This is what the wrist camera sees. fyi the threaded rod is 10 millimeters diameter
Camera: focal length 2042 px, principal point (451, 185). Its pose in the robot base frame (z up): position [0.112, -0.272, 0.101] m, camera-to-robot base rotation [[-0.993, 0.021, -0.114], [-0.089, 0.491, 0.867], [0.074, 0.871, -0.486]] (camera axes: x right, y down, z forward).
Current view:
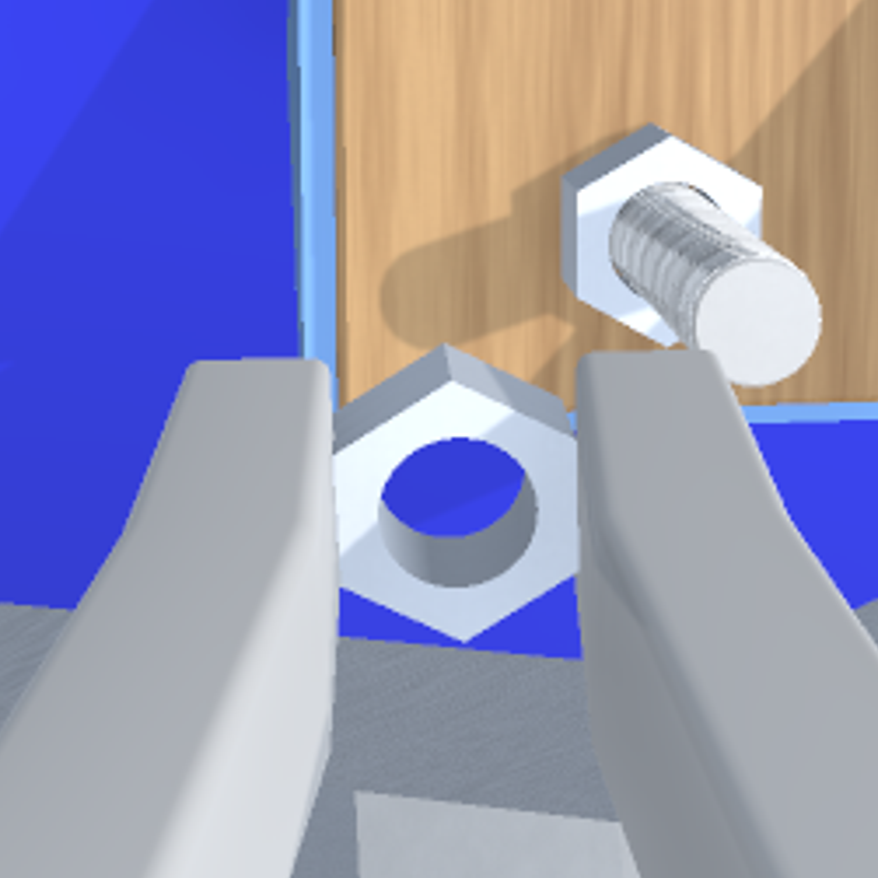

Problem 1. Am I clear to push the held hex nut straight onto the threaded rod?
Not yet. Tilt the held hex nut's tail end 3° right and 3° up in the image, pivoting on its leading end. Shift the held hex nut 23 mm right and 9 mm up in the image. Then push it straight on.
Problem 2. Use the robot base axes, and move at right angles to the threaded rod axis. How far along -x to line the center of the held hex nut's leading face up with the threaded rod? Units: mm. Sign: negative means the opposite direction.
23
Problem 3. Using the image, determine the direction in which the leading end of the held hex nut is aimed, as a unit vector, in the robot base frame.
[-0.05, 0.74, -0.67]
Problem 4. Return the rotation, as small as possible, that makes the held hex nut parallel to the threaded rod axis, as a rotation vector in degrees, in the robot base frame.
[3, -2, -2]
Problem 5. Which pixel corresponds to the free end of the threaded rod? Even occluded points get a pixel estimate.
(757, 323)
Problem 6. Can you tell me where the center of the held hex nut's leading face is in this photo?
(449, 467)
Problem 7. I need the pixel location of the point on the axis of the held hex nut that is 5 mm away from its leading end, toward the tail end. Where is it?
(454, 493)
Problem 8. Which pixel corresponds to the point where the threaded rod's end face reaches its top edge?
(759, 258)
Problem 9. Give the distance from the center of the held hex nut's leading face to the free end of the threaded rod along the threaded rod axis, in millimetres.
3 mm
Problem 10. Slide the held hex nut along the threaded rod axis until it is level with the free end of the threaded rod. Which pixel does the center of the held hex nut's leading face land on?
(445, 454)
